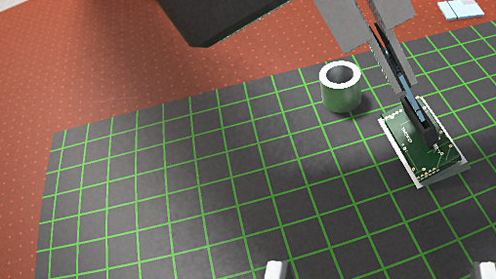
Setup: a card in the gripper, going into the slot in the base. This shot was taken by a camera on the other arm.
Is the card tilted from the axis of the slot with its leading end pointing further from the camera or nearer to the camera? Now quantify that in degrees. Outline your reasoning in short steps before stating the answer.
If it were straight, the card would be seen about 39° from end-on
It's seen about 48° from end-on
Its tail end leans 48 - 39 = 9° further from the camera, so its leading end points nearer to the camera
Answer: 9° nearer

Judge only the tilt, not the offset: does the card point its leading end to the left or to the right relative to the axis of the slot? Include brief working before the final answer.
Leading end at [415, 107]
30 mm back along its center line: [394, 66]
If it were straight, that would be at [403, 69]
The difference has a component of 7.5 px to the left
At about 2.1 px/mm, that's 7.5 / 2.1 = 3.6 mm
Its tail end leans asin(3.6 / 30) = 7° that way, so its leading end points to the right
Answer: right

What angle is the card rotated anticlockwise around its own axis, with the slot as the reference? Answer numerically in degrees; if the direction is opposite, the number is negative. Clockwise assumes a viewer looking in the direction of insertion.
-3
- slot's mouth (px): [416, 111]
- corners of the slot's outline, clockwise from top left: [403, 97], [409, 94], [430, 126], [424, 129]
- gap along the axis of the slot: 2.2 mm
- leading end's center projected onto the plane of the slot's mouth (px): [416, 110]
